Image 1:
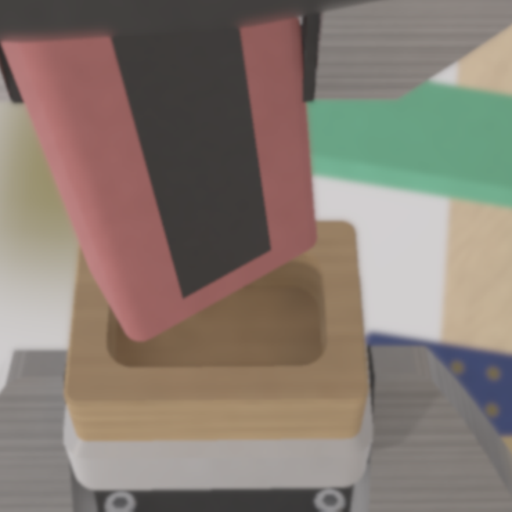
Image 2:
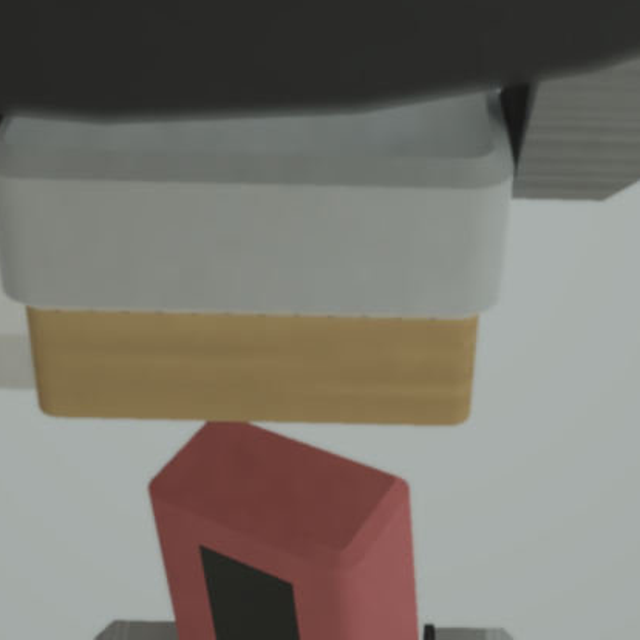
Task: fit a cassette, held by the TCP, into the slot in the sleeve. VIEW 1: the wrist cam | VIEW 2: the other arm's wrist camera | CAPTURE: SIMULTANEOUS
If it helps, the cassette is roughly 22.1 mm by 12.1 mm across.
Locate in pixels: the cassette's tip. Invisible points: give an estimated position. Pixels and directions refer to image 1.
(204,256)
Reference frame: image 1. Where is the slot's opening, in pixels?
(217,306)
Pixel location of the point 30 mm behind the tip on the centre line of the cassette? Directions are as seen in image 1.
(161,71)
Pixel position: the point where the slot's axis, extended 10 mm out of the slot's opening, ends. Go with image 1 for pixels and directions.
(215,262)
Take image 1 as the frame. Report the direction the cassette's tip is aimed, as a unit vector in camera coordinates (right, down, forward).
[0.08, 0.62, 0.78]
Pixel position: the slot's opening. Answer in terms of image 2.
(263,331)
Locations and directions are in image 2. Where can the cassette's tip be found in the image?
(276,477)
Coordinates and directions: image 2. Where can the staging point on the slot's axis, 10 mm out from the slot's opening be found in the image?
(265,422)
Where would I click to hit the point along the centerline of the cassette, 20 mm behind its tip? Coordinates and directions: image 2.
(296,628)
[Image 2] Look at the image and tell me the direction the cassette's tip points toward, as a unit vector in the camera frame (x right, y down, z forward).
[-0.07, -0.86, -0.51]
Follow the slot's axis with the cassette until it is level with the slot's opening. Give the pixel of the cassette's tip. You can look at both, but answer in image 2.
(274,346)
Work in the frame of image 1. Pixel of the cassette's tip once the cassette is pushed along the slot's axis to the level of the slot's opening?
(208,321)
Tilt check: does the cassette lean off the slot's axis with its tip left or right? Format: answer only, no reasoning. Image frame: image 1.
Right
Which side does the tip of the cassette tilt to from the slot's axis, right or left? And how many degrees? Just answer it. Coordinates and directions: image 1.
Right, 5°
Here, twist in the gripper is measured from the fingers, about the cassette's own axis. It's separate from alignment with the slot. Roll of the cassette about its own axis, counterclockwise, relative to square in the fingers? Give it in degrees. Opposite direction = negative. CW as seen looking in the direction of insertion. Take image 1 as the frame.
30
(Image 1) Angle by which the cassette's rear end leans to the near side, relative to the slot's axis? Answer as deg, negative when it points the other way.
-1
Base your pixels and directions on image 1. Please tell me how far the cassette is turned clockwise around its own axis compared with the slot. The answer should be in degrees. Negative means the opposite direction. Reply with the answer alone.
-30
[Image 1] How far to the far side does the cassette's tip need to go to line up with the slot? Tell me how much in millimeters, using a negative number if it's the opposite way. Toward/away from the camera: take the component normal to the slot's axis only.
2
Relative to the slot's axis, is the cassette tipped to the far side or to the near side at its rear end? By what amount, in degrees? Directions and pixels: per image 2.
0°
